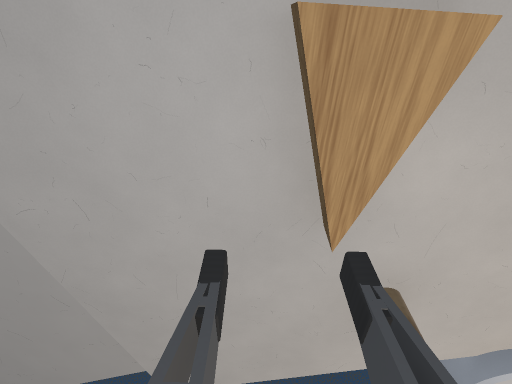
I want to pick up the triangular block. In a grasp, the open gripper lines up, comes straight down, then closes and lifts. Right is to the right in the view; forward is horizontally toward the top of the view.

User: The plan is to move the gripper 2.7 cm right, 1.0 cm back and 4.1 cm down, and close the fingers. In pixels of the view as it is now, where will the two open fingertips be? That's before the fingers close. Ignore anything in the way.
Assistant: (292, 213) and (372, 215)

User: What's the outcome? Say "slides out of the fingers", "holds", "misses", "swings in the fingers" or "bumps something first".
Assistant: holds
